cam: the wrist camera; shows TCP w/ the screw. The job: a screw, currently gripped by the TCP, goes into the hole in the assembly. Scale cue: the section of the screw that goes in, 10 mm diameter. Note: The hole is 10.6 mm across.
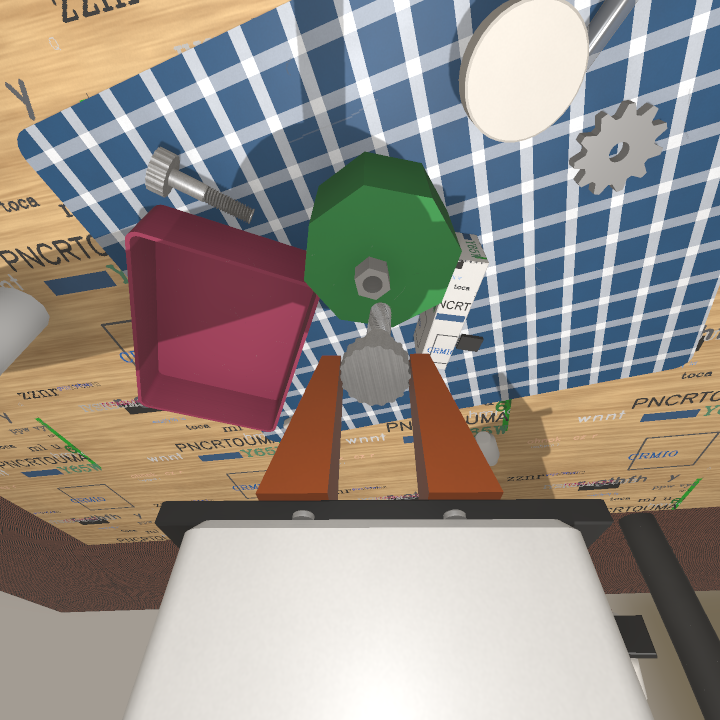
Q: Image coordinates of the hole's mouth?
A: [372, 284]
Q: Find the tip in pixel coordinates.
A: [380, 312]
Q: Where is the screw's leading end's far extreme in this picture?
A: [380, 321]
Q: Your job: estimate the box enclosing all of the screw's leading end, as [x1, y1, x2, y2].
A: [370, 302, 391, 321]
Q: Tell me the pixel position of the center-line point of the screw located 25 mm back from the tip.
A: [378, 336]
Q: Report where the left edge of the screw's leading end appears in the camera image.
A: [370, 312]
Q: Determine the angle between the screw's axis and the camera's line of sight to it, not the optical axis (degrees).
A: 23
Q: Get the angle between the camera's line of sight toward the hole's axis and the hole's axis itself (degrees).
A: 33
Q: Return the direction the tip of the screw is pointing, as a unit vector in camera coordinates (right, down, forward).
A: [0.08, -0.50, 0.86]
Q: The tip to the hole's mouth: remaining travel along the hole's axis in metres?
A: 0.030 m
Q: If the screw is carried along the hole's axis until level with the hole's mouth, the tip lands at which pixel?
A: [379, 277]
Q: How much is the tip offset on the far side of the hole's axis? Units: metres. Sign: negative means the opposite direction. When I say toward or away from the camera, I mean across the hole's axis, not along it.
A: -0.004
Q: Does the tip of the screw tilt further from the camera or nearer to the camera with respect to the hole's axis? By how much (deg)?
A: 14° further
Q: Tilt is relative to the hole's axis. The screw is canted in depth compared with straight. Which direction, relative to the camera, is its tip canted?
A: Away from the camera
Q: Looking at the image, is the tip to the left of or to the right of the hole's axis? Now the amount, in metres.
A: 0.004 m right
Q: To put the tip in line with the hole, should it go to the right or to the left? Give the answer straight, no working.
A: Left
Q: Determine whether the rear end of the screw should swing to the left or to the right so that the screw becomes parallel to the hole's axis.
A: Right
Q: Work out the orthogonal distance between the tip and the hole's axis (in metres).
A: 0.006
